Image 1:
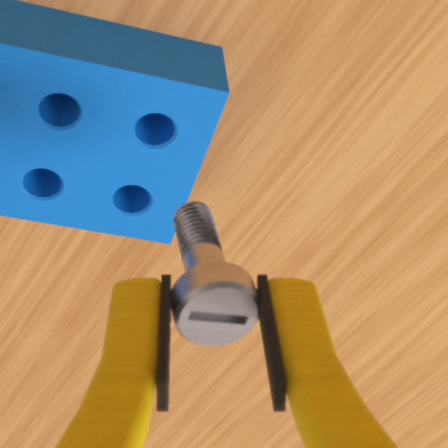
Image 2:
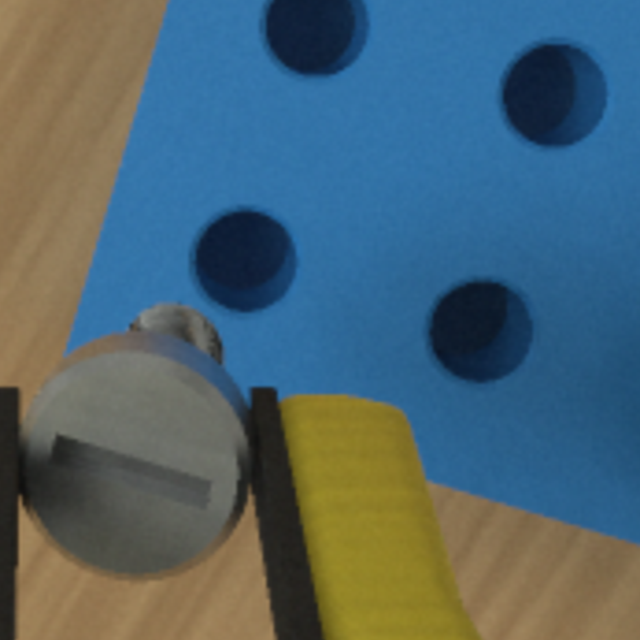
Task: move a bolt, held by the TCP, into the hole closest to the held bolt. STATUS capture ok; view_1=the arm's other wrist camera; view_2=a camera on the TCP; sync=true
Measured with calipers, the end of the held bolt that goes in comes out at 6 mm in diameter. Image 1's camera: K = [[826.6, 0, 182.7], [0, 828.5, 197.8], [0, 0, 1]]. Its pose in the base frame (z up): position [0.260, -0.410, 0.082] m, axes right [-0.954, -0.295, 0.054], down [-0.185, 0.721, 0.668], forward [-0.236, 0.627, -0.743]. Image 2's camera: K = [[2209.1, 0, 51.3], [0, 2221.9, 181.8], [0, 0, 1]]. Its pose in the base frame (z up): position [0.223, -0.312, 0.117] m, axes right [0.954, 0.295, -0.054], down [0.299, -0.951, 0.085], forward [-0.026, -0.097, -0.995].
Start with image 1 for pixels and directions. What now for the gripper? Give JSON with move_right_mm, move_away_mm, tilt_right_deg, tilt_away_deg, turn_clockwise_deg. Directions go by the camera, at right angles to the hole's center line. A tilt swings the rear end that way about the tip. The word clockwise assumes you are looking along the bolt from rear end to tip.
{"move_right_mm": -5.0, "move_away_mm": 2.0, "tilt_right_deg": -6, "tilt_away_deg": 6, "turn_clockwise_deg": 0}
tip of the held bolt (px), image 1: (192, 216)
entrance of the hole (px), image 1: (154, 131)
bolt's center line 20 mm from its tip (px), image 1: (216, 308)
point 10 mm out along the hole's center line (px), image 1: (156, 168)
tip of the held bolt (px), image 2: (173, 352)
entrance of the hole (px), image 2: (246, 262)
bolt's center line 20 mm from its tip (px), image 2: (134, 460)
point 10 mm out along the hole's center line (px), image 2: (251, 281)
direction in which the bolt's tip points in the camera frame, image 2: [0.15, -0.19, 0.97]
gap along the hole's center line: 0.024 m
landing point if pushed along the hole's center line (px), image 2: (173, 295)
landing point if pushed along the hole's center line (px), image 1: (183, 119)
